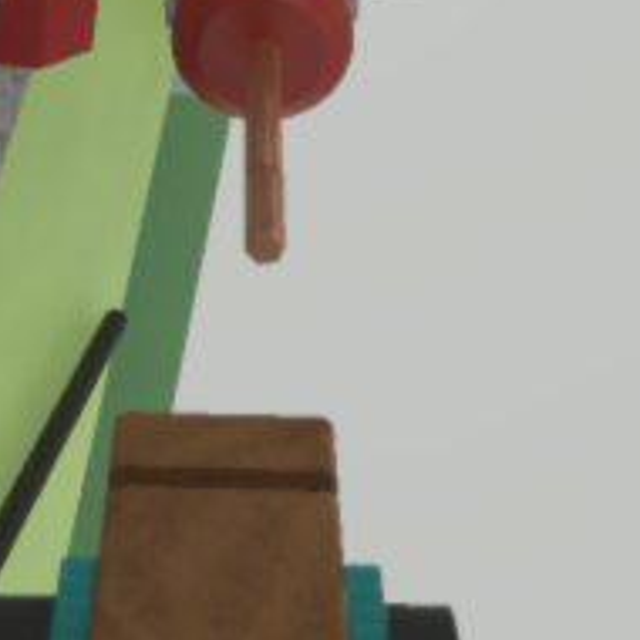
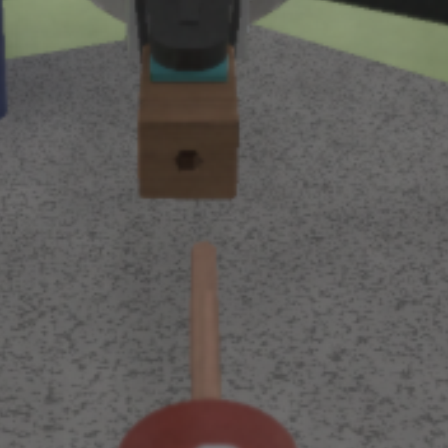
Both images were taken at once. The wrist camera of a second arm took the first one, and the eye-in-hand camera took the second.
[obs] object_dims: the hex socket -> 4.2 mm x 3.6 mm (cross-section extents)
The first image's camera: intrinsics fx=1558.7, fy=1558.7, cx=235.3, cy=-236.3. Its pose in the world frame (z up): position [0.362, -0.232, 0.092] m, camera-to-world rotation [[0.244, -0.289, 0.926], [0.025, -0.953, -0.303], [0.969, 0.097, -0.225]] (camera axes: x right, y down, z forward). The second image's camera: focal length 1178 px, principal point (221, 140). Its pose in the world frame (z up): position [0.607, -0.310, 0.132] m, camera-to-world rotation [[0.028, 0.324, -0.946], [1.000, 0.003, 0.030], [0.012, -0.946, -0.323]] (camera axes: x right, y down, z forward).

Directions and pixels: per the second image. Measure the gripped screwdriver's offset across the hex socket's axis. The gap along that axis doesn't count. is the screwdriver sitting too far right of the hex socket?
yes

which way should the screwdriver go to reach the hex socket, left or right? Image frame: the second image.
left

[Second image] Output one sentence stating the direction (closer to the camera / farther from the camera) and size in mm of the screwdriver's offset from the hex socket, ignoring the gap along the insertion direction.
The screwdriver is 3.0 mm closer to the camera.

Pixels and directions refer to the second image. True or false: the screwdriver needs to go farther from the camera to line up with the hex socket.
True

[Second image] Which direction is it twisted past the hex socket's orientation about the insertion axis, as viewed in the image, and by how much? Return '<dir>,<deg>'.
counterclockwise,18

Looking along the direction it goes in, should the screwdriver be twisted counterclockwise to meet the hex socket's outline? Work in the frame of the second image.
No.
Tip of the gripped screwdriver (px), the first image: (265, 249)
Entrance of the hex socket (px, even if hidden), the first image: (222, 502)
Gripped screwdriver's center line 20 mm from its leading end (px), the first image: (263, 121)
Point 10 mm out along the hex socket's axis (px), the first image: (224, 398)
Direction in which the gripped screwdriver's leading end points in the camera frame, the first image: [-0.01, 0.30, -0.95]
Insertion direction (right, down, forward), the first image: [-0.01, 0.30, -0.95]
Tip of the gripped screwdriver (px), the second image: (203, 250)
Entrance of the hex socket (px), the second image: (188, 161)
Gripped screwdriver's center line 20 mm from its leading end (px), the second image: (205, 357)
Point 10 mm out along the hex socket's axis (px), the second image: (188, 200)
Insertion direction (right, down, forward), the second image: [-0.02, -0.54, 0.84]
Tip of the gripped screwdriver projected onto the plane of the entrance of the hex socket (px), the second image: (201, 144)
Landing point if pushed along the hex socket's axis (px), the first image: (268, 479)

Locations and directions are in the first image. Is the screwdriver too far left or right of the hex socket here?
right

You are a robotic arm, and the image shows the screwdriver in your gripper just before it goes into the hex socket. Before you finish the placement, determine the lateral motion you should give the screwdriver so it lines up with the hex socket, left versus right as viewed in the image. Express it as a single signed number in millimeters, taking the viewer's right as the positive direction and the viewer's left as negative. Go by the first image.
-3.0 mm
